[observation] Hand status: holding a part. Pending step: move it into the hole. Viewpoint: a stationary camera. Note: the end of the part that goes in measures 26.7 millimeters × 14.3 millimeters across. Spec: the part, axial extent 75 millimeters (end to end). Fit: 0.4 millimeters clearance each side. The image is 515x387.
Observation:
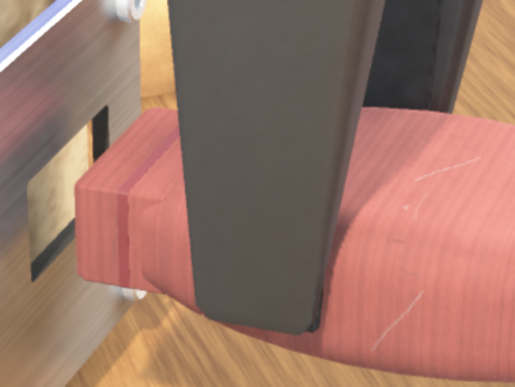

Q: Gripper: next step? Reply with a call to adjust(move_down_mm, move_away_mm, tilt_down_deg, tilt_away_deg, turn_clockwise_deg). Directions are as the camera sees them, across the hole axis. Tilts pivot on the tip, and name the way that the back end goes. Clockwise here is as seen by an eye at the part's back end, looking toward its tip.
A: adjust(1.1, 0.3, 0, 0, 0)
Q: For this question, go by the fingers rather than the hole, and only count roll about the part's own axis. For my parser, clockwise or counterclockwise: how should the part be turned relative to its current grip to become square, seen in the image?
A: clockwise
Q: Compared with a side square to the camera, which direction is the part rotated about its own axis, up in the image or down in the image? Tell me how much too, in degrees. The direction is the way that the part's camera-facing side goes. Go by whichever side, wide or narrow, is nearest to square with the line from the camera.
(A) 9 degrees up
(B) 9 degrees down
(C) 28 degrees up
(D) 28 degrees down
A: D
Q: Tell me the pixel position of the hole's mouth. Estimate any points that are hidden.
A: [70, 191]
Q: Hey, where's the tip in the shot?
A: [112, 190]
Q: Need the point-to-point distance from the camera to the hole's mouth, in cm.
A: 30.3 cm
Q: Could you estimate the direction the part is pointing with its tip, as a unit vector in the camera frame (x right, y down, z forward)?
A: [-0.90, -0.18, 0.40]
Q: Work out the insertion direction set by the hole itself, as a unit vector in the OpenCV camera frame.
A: [-0.90, -0.18, 0.40]
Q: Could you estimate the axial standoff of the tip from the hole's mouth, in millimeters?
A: 6 mm
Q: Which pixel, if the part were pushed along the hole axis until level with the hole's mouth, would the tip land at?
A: [71, 183]
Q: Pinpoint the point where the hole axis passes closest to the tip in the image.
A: [112, 198]
